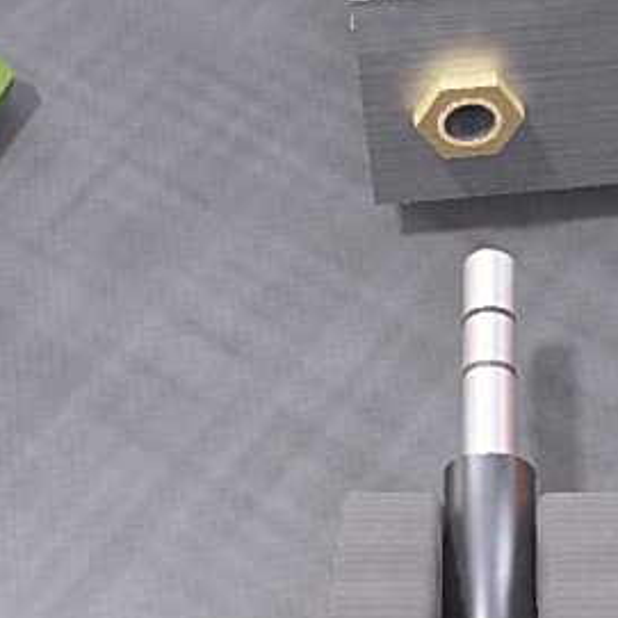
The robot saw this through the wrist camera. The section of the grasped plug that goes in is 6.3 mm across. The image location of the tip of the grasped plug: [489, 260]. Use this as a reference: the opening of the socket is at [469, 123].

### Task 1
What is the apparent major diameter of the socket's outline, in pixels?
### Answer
53 px

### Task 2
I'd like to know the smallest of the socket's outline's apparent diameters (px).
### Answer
38 px

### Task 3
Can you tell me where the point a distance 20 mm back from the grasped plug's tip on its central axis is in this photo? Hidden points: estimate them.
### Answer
[489, 399]

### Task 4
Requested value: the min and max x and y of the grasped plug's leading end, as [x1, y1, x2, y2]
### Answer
[472, 249, 507, 270]

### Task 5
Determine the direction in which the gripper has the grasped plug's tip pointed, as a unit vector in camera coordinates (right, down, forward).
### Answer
[0.00, -0.92, 0.40]

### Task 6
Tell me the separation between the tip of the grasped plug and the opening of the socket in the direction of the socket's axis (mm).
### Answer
21.4 mm

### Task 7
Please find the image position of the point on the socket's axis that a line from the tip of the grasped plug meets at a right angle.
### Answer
[487, 256]

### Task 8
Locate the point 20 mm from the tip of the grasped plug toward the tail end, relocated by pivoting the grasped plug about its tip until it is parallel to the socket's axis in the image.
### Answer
[508, 397]

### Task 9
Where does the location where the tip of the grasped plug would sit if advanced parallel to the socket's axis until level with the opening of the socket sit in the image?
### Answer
[471, 126]

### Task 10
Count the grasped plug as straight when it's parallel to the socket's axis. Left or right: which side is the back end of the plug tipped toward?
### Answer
Left

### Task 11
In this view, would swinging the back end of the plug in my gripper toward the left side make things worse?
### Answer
Yes

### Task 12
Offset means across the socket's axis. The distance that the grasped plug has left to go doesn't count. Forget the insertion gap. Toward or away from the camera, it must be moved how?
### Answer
Toward the camera

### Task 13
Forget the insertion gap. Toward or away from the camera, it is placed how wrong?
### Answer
Too far away from the camera

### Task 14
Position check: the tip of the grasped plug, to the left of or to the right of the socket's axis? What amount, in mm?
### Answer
Right, 0.2 mm

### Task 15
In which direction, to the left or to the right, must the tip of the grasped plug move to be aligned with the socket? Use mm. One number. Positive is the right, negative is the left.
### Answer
-0.2

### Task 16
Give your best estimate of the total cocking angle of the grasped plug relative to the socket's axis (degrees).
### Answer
6°
